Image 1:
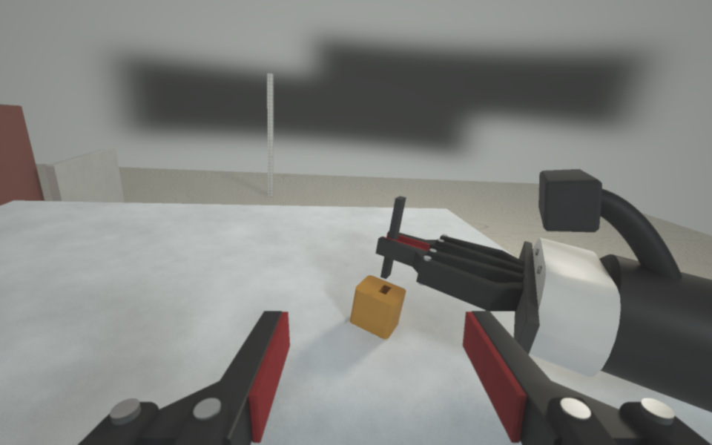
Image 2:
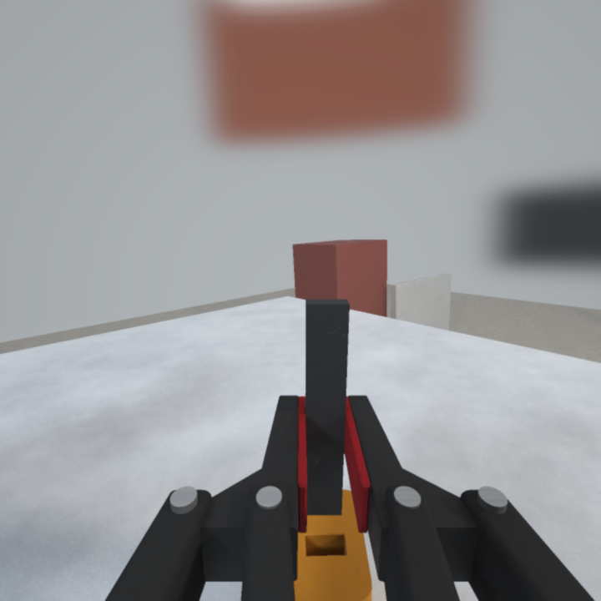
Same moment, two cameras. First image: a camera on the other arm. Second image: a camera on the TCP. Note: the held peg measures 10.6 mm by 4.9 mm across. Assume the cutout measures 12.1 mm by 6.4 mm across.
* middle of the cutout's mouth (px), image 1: [384, 289]
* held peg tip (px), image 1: [385, 275]
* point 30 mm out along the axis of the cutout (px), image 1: [392, 256]
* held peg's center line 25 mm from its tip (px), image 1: [391, 246]
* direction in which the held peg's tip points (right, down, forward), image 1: [-0.14, 0.94, 0.31]
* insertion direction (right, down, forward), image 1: [-0.15, 0.92, 0.37]
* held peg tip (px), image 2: [322, 508]
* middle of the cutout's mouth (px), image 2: [324, 544]
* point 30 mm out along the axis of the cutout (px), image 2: [321, 462]
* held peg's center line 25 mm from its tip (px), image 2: [324, 434]
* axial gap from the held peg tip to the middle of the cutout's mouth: 12 mm
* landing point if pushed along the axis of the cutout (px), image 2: [324, 538]
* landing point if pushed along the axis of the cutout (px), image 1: [382, 288]
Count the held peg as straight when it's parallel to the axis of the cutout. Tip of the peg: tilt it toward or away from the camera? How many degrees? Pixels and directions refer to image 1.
Away, 3°
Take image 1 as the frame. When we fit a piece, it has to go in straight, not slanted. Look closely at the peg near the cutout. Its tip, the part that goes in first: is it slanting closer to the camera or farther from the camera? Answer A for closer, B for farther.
A
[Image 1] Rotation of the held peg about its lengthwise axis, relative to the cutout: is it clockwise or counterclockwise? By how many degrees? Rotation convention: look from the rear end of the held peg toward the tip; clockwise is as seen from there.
1° counterclockwise
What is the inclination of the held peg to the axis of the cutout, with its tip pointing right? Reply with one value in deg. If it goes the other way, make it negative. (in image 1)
1
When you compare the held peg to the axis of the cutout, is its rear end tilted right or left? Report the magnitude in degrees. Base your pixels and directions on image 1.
1° left
